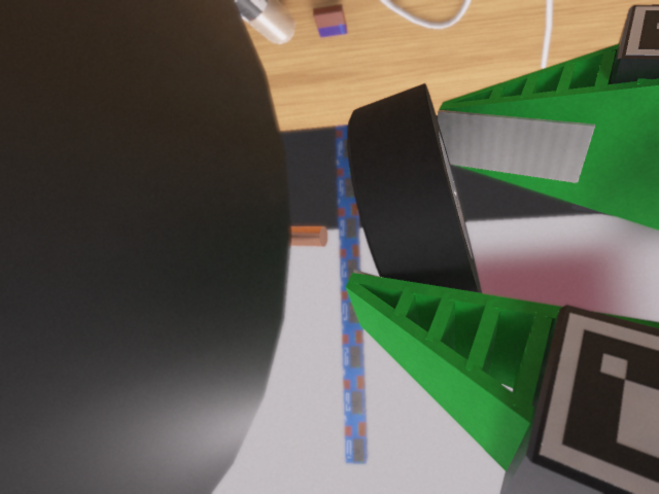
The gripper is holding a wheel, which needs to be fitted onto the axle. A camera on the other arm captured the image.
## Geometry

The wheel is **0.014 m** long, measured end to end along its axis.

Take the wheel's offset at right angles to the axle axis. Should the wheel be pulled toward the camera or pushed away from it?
pushed
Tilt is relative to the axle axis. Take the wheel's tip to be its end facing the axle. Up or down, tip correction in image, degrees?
Up 15°
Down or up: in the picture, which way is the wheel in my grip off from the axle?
up
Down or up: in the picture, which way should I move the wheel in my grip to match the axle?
down
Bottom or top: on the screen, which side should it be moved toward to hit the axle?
bottom
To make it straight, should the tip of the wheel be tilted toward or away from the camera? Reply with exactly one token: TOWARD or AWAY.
AWAY
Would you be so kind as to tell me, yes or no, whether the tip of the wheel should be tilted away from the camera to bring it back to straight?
Yes
